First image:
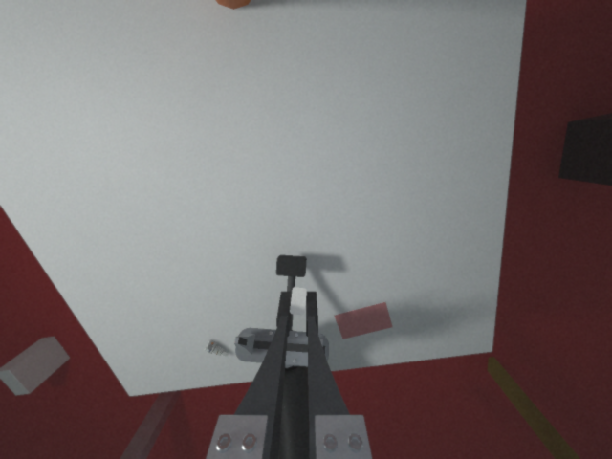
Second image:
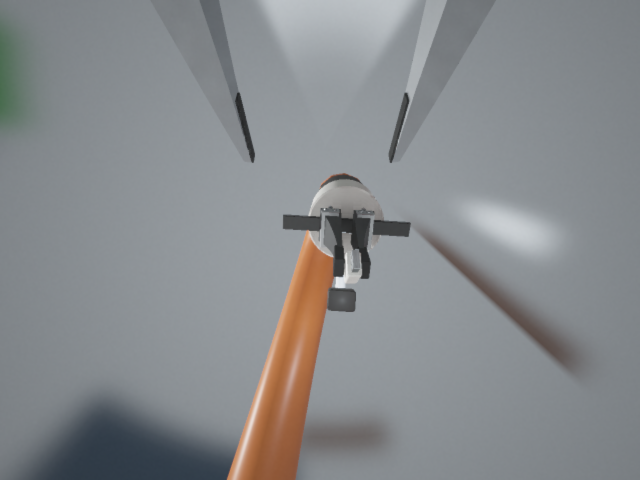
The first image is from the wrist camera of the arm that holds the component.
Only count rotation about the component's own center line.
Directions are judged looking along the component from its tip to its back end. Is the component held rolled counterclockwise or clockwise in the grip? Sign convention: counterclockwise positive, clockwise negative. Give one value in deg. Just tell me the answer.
+6.0
